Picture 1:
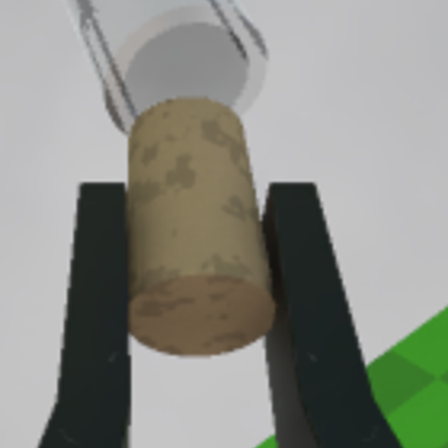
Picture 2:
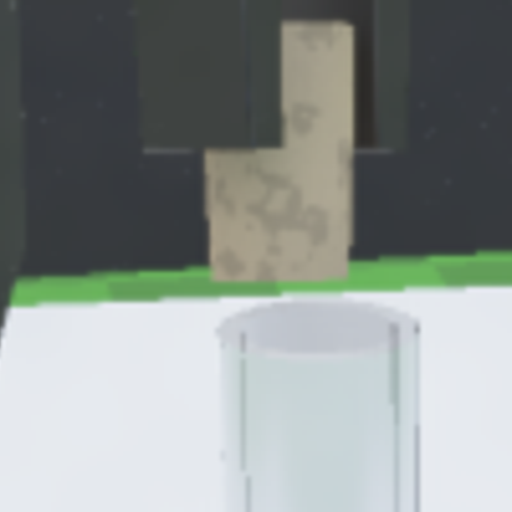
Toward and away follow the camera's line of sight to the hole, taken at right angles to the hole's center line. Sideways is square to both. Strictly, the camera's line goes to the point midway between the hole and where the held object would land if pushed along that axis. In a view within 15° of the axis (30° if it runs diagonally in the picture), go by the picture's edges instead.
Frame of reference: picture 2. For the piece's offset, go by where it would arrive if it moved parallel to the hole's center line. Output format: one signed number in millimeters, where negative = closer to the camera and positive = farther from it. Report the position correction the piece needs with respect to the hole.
-4.3
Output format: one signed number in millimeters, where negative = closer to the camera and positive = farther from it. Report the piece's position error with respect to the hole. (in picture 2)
4.3
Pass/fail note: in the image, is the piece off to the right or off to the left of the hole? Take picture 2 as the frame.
Off to the left
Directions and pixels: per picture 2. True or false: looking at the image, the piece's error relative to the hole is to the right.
False
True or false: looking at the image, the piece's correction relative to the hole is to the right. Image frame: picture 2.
True
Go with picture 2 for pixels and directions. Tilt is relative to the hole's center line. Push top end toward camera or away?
toward
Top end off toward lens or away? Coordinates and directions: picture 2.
away
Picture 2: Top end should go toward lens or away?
toward
